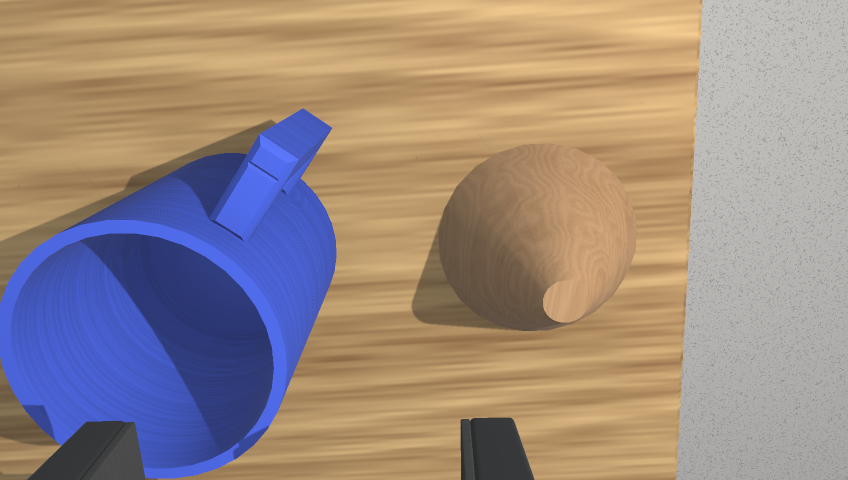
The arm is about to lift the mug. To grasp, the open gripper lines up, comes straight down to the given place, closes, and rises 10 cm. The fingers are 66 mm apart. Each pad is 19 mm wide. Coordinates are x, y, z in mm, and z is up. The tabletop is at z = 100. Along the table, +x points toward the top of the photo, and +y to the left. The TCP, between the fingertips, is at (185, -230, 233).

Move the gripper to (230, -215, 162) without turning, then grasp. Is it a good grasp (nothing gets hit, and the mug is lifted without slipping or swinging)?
No
